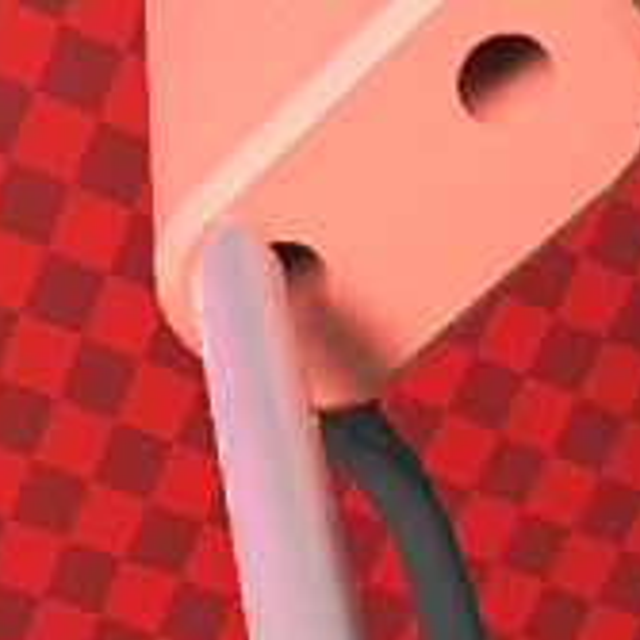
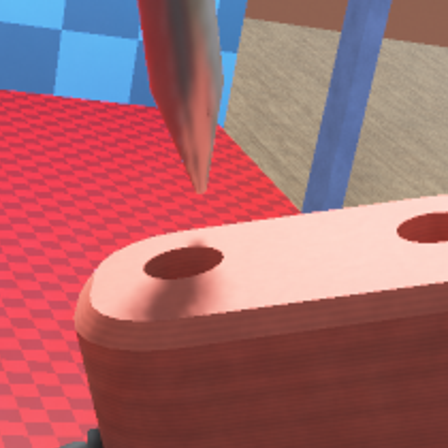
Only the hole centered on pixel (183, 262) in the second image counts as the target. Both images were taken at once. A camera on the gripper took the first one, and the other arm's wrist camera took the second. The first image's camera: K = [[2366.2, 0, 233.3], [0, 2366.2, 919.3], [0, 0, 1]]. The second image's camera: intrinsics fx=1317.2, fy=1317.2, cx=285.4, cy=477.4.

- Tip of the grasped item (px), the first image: (226, 217)
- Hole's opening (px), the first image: (283, 283)
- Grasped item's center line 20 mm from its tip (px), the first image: (260, 397)
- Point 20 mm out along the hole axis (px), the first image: (305, 468)
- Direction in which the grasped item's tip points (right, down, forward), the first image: [-0.09, -0.68, 0.73]
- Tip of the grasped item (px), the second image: (200, 191)
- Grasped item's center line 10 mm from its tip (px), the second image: (182, 50)
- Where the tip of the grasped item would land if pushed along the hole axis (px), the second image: (206, 225)
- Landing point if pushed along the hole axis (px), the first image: (224, 196)

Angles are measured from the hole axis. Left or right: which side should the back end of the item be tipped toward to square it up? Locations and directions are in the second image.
Left

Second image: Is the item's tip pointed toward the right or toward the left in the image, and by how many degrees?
Toward the left, 2°

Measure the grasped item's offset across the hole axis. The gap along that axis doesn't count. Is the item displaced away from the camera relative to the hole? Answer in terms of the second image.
Yes

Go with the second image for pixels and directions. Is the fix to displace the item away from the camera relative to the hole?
No

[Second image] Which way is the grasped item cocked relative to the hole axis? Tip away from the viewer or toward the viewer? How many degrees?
2 degrees away

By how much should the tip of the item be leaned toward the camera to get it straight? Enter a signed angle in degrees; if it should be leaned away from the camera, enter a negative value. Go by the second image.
2°
